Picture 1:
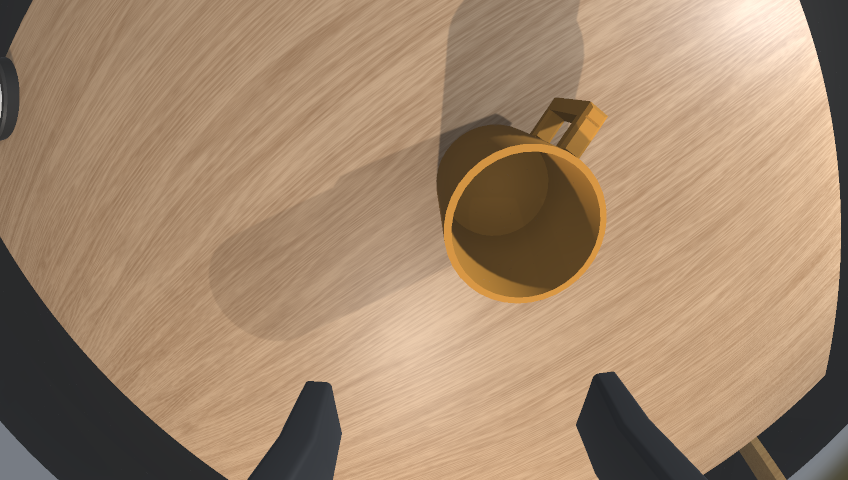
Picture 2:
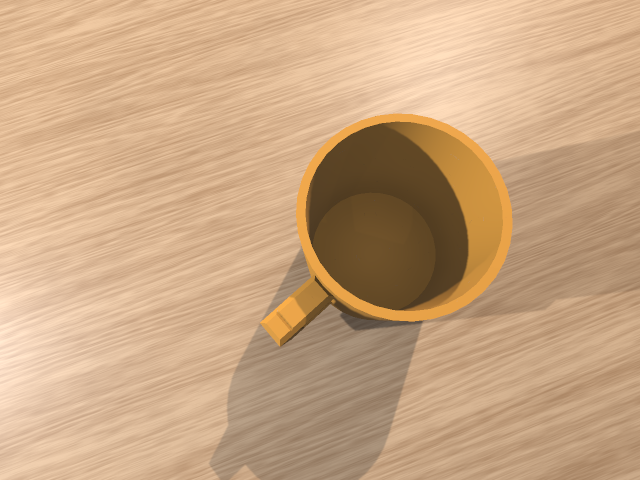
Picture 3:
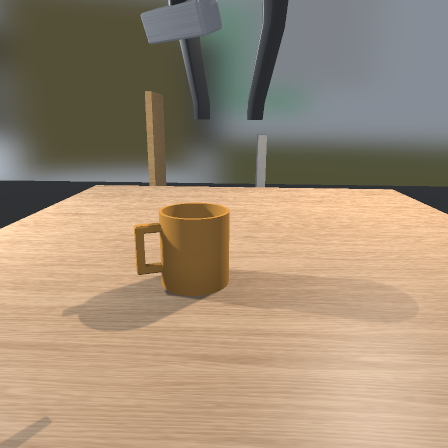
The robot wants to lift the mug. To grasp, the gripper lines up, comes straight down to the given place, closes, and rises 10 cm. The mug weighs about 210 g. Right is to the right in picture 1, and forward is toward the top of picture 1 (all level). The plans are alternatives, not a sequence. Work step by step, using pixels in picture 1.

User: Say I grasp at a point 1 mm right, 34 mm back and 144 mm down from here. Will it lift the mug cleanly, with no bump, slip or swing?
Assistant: Open fingertips: (389, 267) and (489, 266)
Their height above the table: 41 mm
Way in: a finger hits the mug at (515, 302).
Answer: No

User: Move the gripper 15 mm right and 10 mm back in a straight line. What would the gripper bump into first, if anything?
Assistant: Path of the gripper's tip: (464, 412) to (522, 432)
Height above the table: 185 mm to 185 mm
Nothing is in the way.
Answer: Nothing

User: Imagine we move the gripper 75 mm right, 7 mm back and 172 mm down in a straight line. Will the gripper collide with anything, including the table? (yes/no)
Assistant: Path of the gripper's tip: (464, 412) to (548, 211)
Height above the table: 185 mm to 13 mm
After 109 mm, a finger hits the mug at (603, 234).
Answer: yes
